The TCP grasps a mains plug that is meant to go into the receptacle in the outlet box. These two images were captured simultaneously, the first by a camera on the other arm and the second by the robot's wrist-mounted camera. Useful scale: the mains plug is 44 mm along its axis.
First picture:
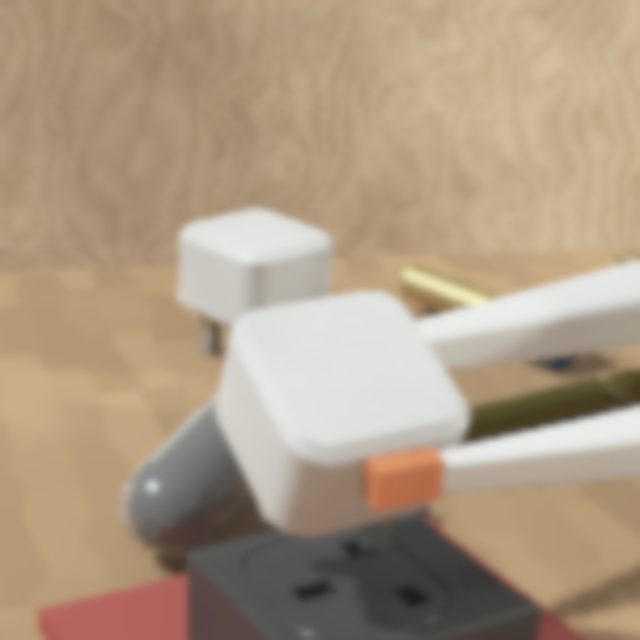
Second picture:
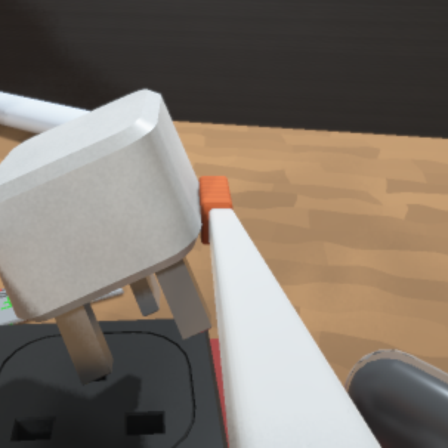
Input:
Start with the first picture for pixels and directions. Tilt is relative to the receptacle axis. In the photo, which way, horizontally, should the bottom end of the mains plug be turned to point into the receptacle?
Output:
Right
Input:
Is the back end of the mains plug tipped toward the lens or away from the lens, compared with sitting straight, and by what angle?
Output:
Toward the lens, 22°
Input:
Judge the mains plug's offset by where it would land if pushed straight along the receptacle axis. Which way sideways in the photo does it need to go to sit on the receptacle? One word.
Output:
right
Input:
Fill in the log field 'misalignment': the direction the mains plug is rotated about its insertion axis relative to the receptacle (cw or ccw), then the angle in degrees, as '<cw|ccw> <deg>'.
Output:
cw 4
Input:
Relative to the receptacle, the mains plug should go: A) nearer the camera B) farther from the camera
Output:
A
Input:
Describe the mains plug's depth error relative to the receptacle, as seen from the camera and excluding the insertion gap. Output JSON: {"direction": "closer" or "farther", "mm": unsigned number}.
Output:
{"direction": "farther", "mm": 9.7}
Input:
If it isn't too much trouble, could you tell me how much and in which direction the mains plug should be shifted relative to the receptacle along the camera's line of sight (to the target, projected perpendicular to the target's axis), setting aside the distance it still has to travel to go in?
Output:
9.7 mm toward the camera
